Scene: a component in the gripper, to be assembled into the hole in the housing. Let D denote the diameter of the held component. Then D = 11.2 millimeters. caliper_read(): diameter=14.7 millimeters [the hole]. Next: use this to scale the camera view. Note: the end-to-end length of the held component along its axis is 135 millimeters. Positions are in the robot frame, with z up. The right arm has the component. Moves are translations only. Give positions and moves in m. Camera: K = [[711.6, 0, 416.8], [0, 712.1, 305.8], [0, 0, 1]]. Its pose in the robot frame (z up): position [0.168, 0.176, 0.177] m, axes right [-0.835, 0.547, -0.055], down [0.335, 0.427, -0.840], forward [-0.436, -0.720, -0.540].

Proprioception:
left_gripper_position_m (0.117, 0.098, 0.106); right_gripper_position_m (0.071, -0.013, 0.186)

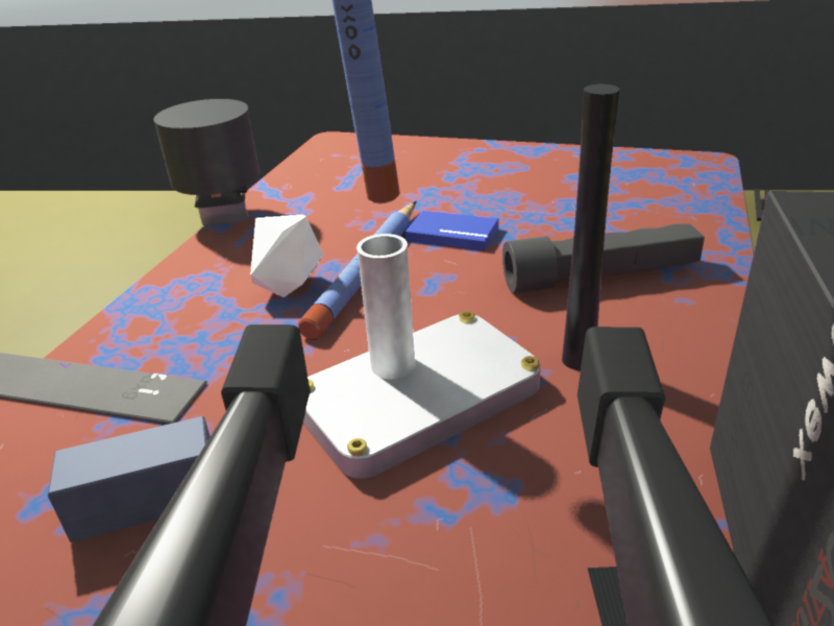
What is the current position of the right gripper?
(0.071, -0.013, 0.186)
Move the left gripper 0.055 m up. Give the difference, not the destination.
(0.000, 0.000, 0.055)
